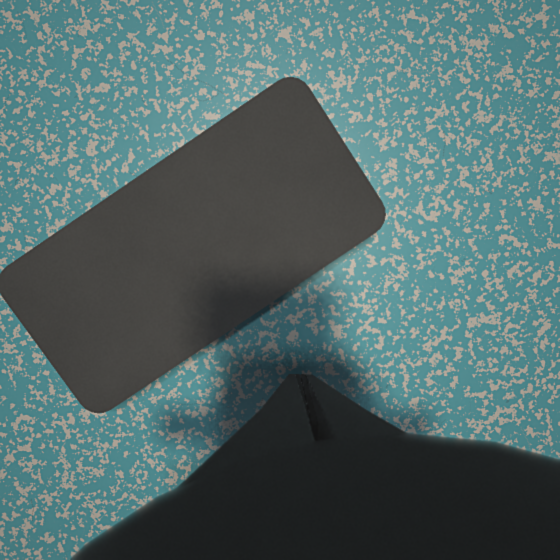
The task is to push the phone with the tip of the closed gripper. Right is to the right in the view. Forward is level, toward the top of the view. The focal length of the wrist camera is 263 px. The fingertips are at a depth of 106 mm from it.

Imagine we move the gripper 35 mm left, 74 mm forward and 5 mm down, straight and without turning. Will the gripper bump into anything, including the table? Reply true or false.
true

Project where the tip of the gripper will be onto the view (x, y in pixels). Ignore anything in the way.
(213, 207)
